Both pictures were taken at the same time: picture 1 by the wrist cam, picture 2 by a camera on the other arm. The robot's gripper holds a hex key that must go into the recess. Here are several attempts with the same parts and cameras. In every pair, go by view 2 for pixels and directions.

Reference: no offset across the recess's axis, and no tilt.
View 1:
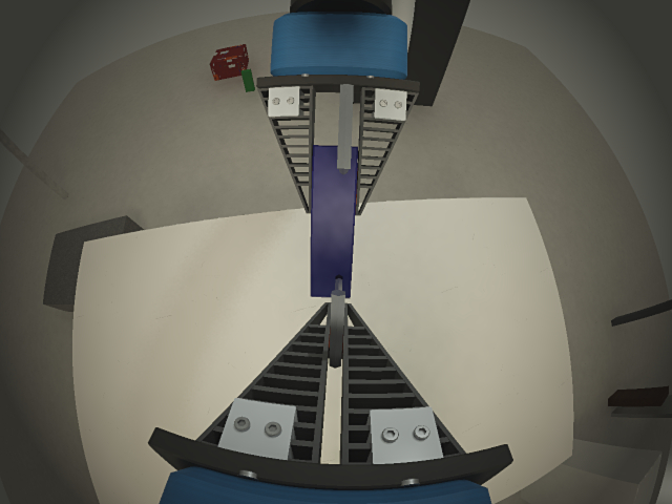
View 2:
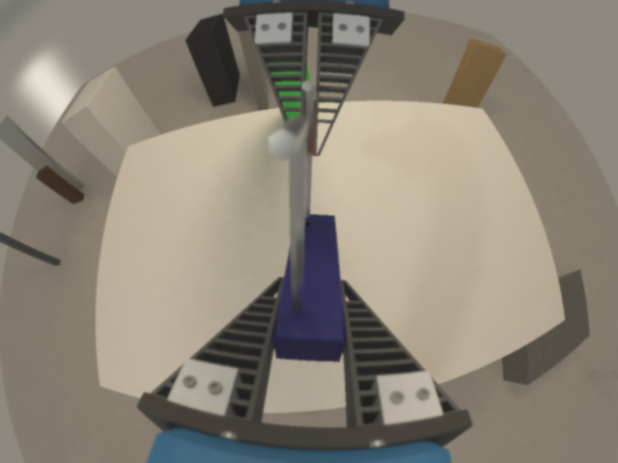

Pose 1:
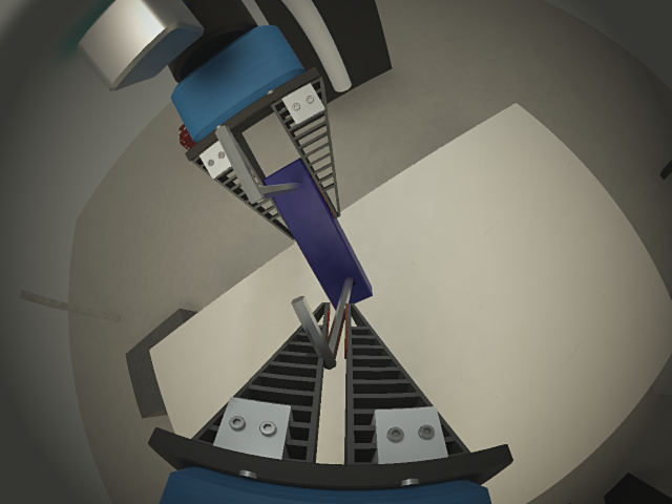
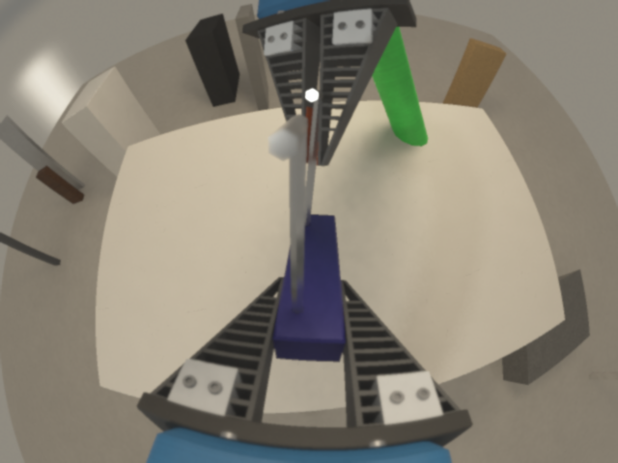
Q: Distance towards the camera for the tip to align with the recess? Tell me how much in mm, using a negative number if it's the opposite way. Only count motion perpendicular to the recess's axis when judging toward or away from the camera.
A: -2.8

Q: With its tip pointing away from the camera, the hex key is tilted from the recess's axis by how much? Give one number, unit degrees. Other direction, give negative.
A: 1

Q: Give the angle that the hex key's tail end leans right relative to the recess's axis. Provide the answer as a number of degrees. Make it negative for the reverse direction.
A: 4

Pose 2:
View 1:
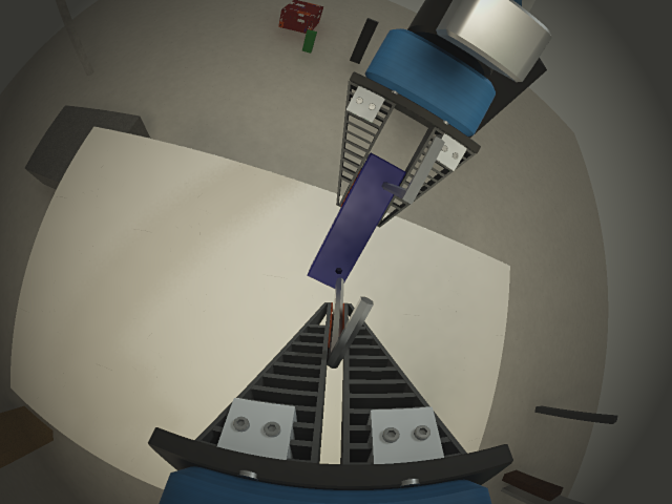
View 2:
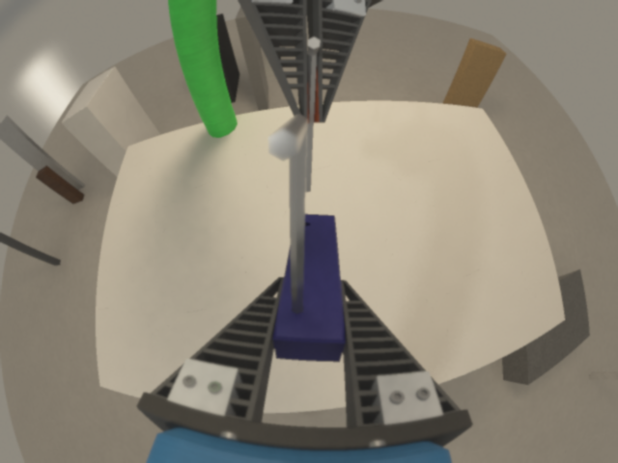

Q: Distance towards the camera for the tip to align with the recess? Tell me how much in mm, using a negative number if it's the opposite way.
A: -3.1

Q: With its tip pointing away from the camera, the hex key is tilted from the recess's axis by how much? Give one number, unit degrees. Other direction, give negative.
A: 2

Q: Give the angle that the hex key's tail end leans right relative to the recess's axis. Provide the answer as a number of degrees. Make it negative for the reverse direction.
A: 0

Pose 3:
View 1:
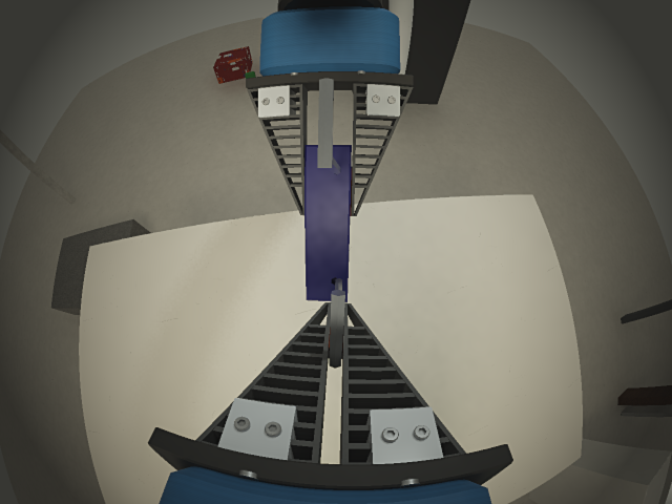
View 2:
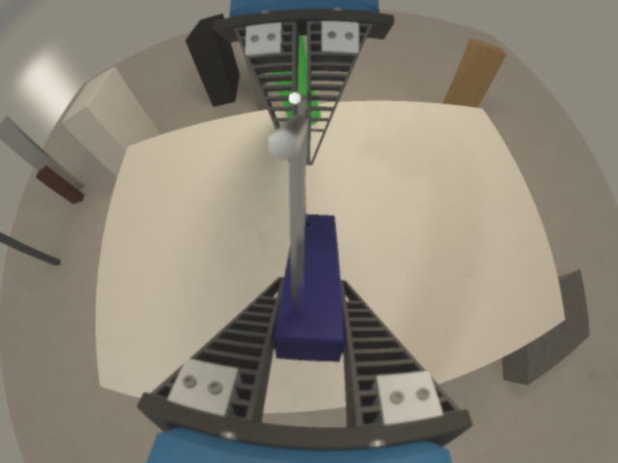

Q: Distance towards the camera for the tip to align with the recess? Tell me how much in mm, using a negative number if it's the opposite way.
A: 0.0

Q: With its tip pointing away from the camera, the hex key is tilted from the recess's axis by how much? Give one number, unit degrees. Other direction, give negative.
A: 0

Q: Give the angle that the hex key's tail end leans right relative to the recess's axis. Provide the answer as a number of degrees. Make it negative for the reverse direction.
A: -2

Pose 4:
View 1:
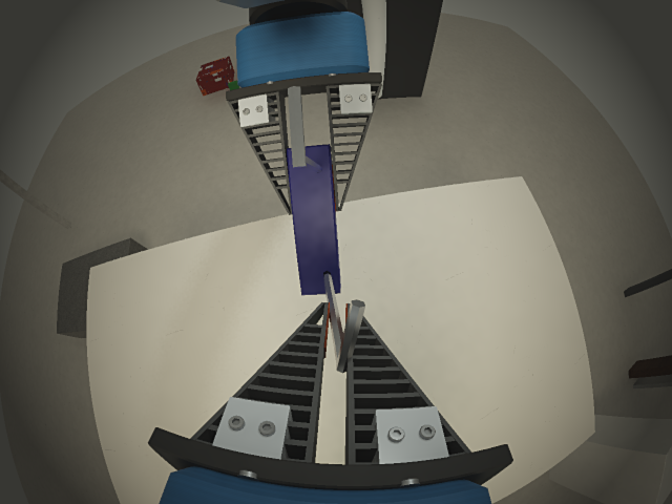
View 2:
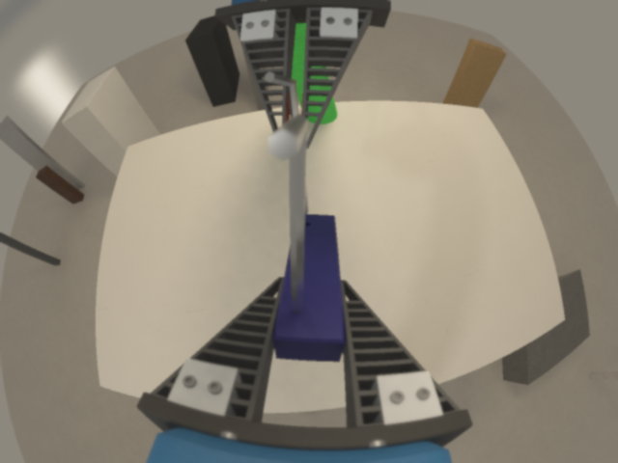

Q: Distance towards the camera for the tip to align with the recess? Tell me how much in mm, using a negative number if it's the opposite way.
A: -1.7

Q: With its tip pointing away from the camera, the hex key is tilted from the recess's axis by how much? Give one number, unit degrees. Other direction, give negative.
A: -5

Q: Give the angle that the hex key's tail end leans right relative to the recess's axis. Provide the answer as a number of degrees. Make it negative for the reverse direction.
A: -7

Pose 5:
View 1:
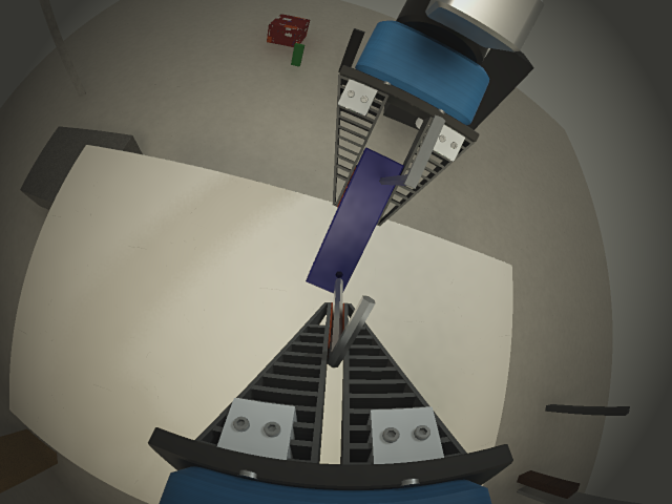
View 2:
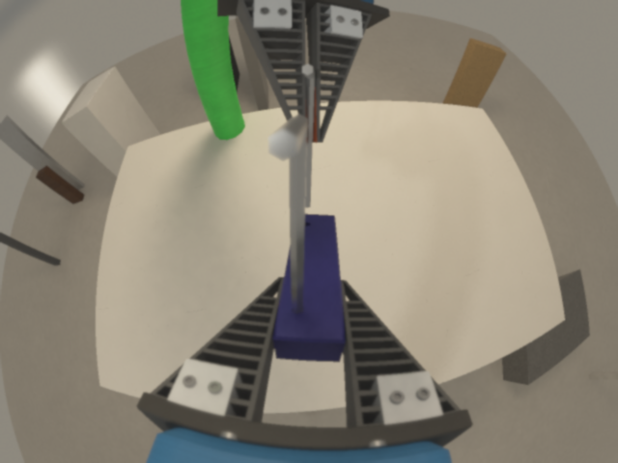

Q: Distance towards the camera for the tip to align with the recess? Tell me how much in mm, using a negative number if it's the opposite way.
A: 0.0

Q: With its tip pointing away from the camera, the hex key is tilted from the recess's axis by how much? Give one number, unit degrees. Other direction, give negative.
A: 0

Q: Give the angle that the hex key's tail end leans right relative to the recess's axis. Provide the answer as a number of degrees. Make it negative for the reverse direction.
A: 0
